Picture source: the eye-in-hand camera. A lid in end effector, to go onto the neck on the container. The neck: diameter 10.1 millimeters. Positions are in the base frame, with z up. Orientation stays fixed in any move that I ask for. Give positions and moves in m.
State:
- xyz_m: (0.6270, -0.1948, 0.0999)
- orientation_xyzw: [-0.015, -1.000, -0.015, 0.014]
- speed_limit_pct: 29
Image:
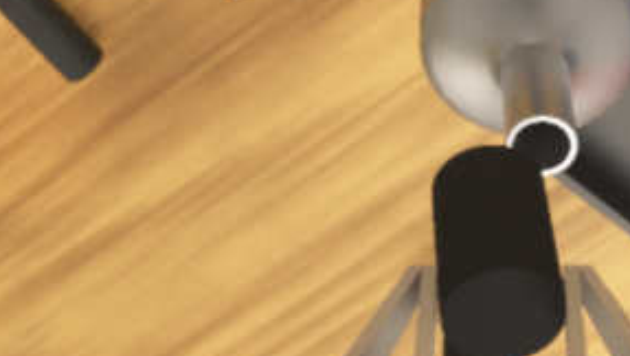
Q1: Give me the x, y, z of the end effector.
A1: (0.6270, -0.1948, 0.0999)

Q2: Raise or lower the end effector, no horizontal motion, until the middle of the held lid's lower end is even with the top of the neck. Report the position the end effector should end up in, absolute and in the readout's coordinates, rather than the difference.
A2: (0.6270, -0.1948, 0.0904)
